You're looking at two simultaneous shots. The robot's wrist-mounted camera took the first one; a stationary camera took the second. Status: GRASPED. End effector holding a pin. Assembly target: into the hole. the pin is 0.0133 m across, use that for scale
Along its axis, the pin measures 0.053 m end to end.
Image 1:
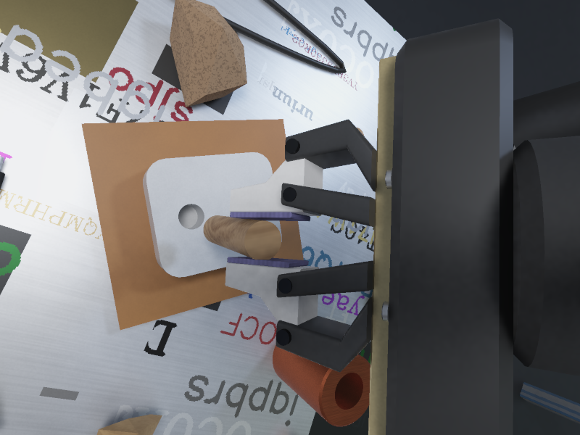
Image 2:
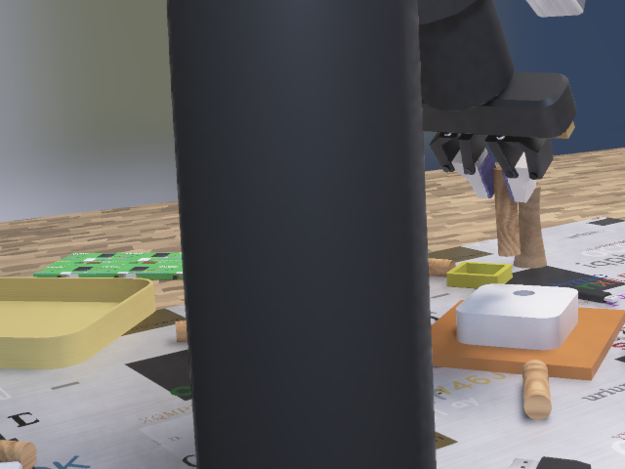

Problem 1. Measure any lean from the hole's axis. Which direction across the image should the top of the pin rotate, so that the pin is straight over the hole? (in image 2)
Right
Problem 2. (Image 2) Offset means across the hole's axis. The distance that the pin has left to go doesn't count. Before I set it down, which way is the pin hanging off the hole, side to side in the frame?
Left
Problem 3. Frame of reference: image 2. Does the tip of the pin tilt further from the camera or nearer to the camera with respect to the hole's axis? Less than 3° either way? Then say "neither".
neither
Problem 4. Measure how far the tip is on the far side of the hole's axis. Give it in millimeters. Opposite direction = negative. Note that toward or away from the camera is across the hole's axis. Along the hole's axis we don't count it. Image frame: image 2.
-3.4
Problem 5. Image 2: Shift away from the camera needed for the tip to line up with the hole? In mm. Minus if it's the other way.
3.4
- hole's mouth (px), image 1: (191, 216)
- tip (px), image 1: (217, 229)
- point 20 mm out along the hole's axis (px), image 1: (200, 216)
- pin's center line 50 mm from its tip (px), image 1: (260, 240)
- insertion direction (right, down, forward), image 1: [-0.48, 0.01, 0.88]
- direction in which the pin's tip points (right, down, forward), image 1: [-0.48, -0.04, 0.88]
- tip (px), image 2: (509, 254)
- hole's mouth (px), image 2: (523, 293)
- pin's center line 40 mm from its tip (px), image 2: (505, 189)
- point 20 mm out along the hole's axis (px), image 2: (523, 261)
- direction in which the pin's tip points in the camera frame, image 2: [0.09, 0.98, 0.17]
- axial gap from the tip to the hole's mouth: 25.3 mm
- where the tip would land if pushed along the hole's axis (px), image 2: (510, 294)
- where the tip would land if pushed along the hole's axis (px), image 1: (203, 228)
